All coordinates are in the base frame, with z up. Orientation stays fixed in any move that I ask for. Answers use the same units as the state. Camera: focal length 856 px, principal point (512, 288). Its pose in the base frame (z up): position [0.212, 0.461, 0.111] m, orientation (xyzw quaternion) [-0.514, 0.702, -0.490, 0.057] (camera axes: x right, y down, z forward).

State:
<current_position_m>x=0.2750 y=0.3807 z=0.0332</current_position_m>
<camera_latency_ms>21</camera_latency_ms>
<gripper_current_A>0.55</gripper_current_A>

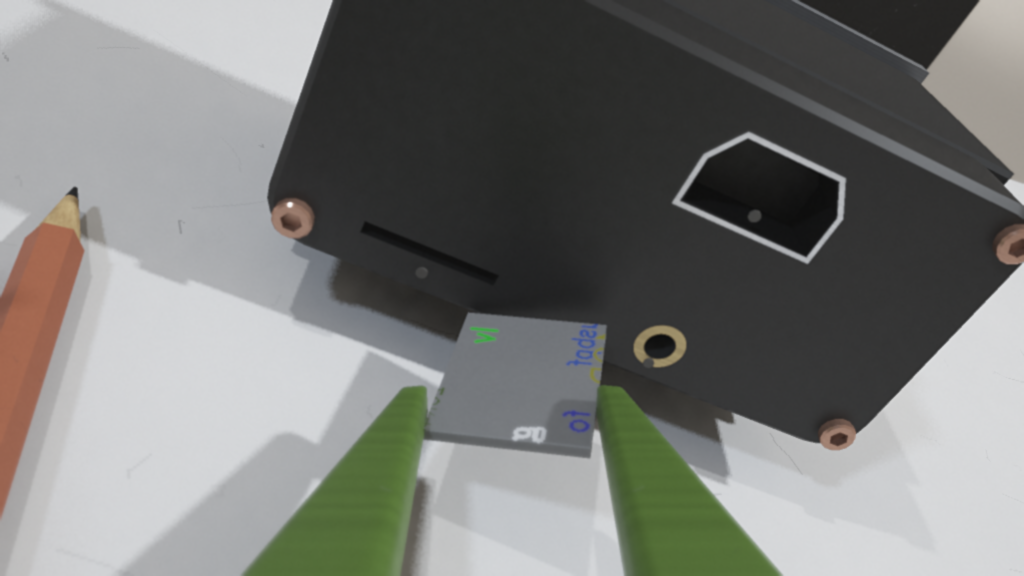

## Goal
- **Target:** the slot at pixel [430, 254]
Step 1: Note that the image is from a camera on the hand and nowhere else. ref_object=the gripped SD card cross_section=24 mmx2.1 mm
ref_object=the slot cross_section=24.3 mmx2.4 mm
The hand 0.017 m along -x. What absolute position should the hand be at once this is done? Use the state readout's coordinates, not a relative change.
x=0.2580 y=0.3807 z=0.0332
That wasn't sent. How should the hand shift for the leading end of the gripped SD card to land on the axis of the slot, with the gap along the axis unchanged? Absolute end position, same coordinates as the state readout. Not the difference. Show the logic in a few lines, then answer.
Now at x=0.2750 y=0.3807 z=0.0332
Move by x=0.0115 y=0.0181 z=0.0033
x: 0.2750 + 0.0115 = 0.2865
y: 0.3807 + 0.0181 = 0.3988
z: 0.0332 + 0.0033 = 0.0365
Answer: x=0.2865 y=0.3988 z=0.0365
